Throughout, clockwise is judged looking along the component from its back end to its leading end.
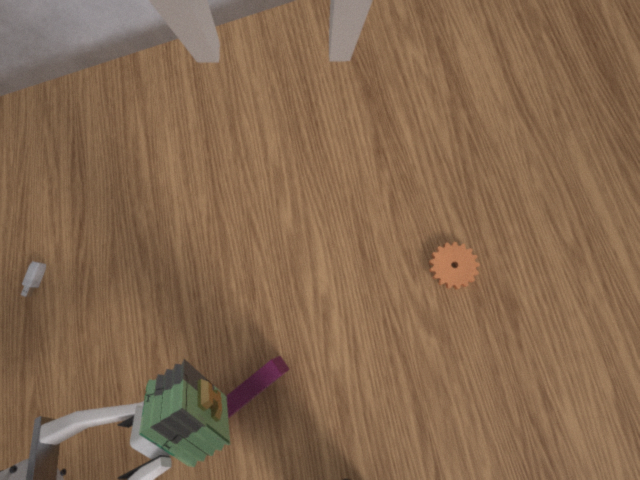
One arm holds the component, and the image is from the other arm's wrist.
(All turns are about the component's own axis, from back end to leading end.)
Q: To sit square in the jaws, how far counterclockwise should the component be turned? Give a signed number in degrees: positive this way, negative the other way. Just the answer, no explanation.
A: -19
